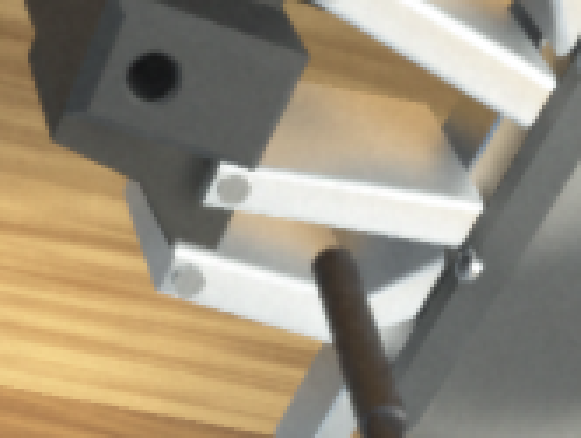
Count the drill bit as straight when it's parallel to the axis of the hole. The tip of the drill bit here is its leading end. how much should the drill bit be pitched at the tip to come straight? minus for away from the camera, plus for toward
+4°

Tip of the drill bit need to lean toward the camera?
Yes

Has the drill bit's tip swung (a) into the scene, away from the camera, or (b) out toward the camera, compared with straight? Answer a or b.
a

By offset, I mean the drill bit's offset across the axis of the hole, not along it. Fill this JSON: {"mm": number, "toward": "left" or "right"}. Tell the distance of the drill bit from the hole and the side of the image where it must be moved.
{"mm": 10, "toward": "left"}

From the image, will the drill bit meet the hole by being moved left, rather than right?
Yes

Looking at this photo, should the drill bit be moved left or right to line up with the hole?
It should be moved left.

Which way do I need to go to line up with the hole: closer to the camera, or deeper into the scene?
Closer to the camera.

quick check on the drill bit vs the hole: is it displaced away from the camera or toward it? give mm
away from the camera, 16 mm

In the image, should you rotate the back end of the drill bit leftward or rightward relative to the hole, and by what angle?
Rightward, 5°

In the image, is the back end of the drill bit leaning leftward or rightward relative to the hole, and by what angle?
Leftward, 5°

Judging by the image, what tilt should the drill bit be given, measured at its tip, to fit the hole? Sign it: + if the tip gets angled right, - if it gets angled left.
-5°
